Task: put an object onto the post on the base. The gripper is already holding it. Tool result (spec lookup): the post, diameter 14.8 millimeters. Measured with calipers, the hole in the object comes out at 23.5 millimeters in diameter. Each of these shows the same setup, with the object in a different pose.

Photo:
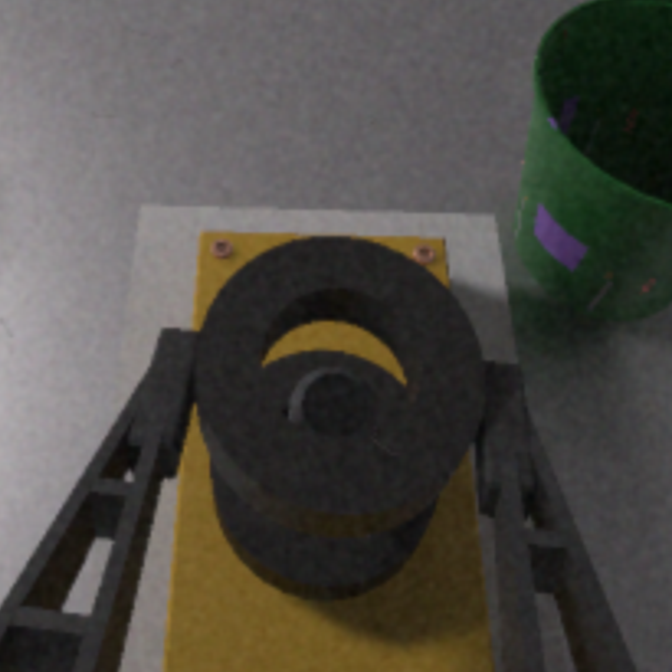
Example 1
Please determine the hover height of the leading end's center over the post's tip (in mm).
9.2 mm

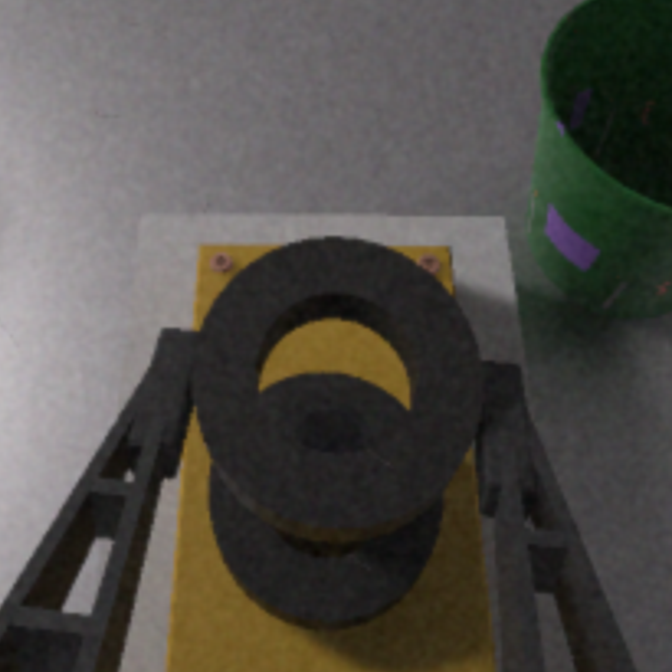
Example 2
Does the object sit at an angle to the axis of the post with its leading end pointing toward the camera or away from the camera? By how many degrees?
away, 3°
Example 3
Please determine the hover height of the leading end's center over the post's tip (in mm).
8.3 mm

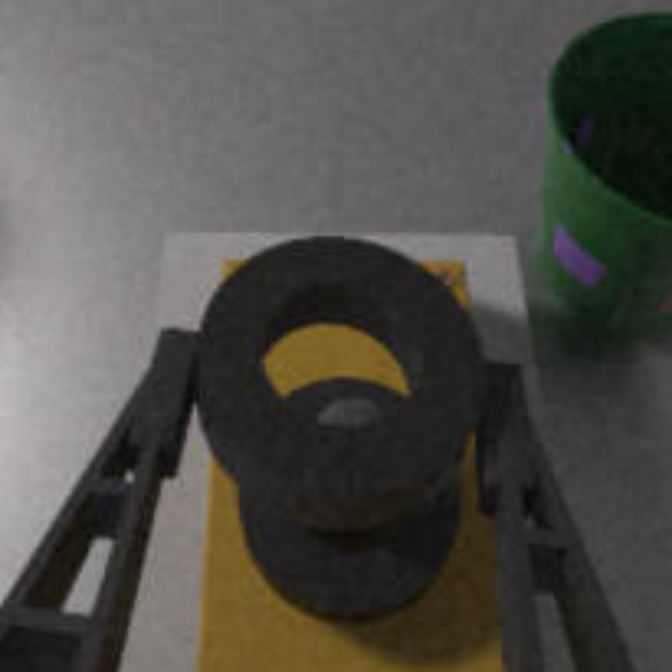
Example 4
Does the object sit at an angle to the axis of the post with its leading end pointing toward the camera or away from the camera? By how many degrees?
toward, 8°
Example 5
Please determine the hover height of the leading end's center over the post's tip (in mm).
18.0 mm

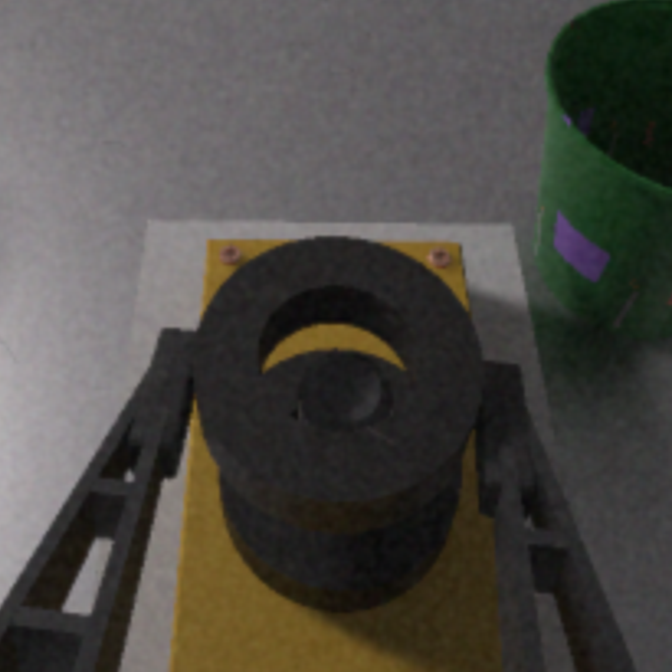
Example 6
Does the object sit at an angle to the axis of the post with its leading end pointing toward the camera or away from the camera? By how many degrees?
0°
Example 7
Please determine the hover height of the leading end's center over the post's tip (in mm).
0.2 mm

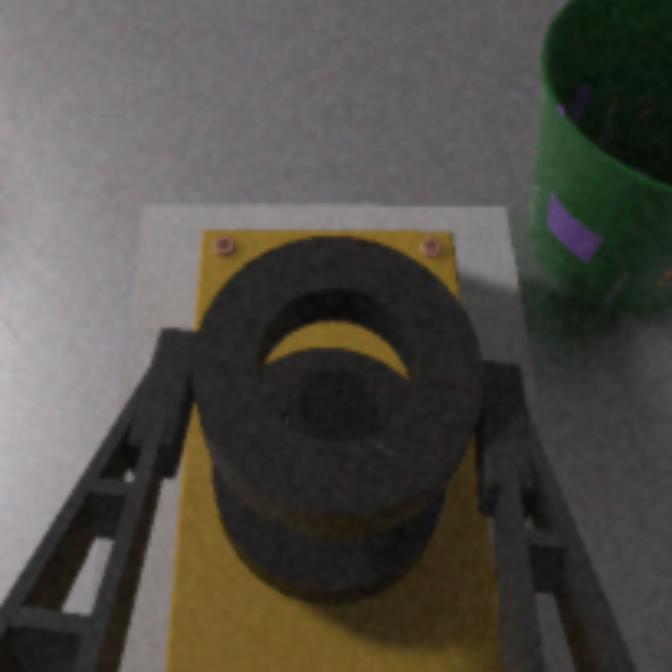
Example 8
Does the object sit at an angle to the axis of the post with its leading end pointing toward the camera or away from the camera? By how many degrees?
0°
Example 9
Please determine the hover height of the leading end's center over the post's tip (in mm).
4.6 mm

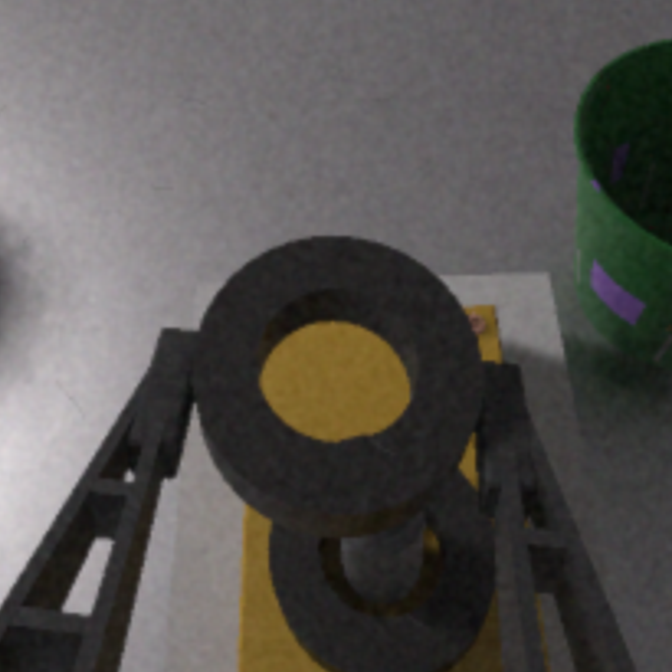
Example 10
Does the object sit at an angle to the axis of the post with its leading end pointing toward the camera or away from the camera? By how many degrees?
away, 1°
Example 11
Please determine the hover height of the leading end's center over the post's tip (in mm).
23.1 mm

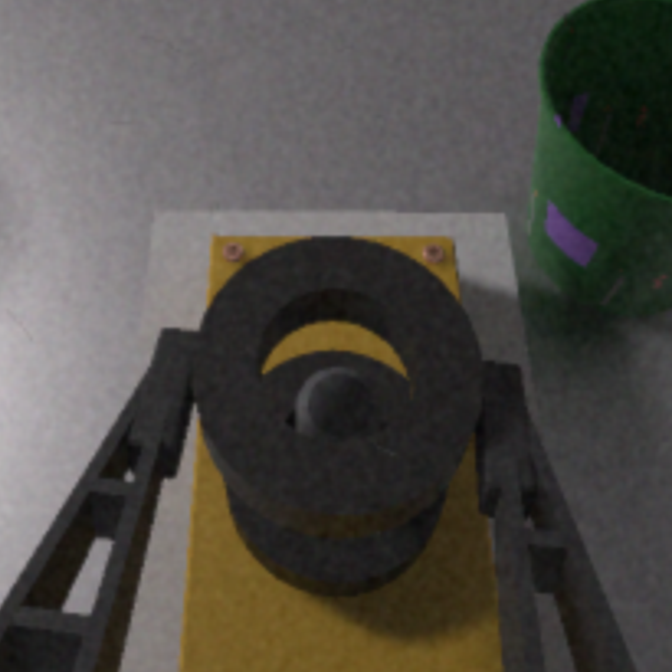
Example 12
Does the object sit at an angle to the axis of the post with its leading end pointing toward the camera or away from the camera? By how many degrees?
0°
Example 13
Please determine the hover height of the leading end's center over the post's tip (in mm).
12.0 mm

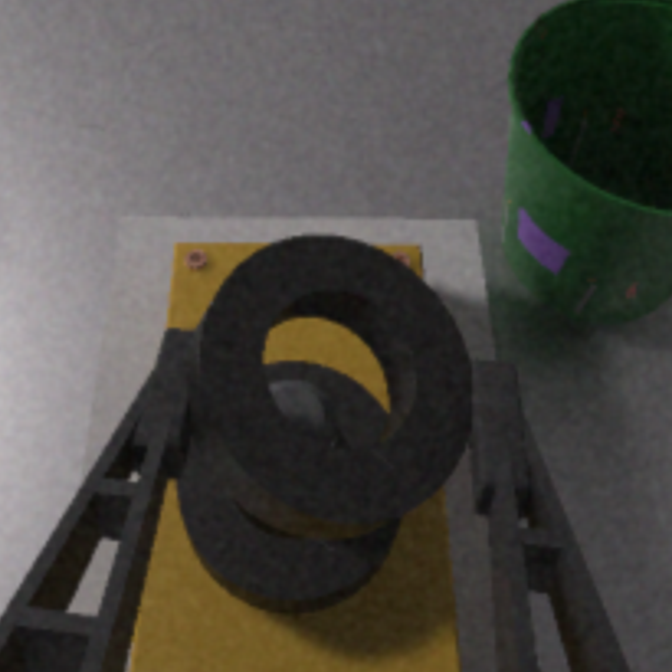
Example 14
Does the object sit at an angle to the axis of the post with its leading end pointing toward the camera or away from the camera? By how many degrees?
away, 4°
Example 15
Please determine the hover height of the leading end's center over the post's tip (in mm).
9.9 mm
